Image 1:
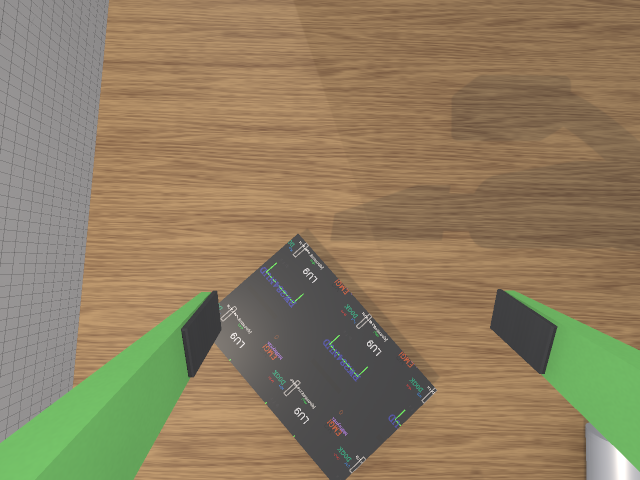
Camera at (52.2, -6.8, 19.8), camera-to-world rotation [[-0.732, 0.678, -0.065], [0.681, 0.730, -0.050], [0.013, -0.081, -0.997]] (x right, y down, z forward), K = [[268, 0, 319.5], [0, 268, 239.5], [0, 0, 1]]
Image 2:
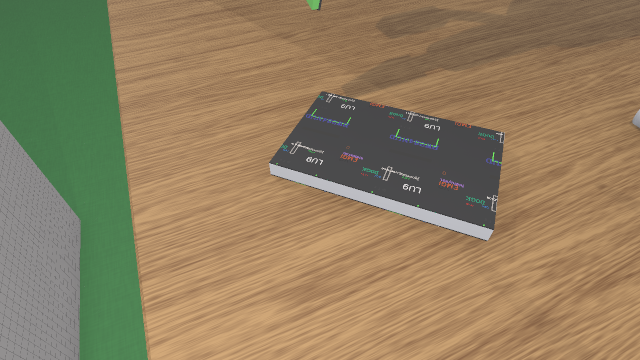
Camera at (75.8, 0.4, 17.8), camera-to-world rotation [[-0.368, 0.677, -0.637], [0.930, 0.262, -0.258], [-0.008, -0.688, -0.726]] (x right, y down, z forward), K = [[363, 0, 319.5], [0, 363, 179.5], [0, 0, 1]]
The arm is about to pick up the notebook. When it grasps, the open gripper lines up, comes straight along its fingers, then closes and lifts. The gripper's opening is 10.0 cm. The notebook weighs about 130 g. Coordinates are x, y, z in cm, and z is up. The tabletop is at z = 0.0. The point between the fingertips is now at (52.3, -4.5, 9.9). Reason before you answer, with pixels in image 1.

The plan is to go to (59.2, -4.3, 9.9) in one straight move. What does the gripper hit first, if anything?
Path of the gripper's tip: (357, 309) to (218, 451)
Height above the table: 9.9 cm to 9.9 cm
Nothing is in the way.
Answer: Nothing
